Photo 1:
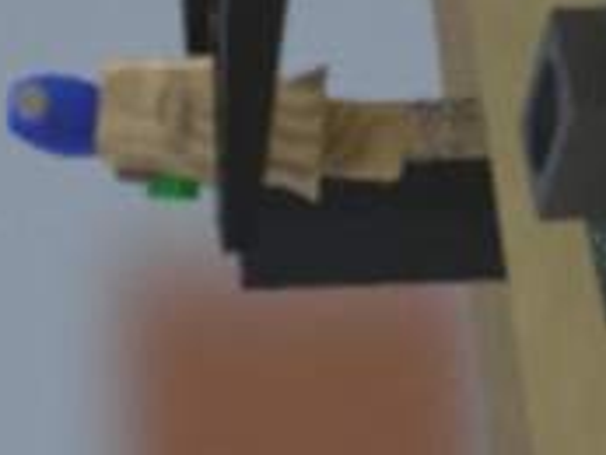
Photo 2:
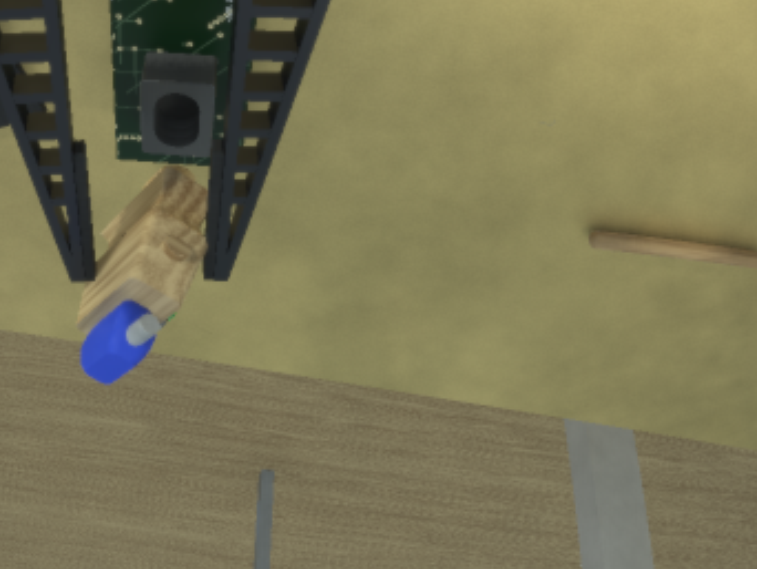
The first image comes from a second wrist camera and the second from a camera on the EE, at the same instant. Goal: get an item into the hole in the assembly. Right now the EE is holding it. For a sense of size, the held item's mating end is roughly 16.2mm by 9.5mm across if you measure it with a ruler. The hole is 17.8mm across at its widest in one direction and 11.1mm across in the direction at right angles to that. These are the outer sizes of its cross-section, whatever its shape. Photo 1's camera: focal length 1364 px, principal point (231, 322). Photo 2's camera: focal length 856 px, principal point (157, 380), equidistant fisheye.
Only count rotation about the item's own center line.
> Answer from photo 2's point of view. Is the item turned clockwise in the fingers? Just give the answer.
Yes
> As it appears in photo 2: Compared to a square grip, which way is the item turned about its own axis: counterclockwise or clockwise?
Clockwise
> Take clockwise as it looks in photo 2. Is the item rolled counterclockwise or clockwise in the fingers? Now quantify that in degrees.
32° clockwise
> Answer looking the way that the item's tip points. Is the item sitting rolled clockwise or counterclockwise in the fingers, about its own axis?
Clockwise
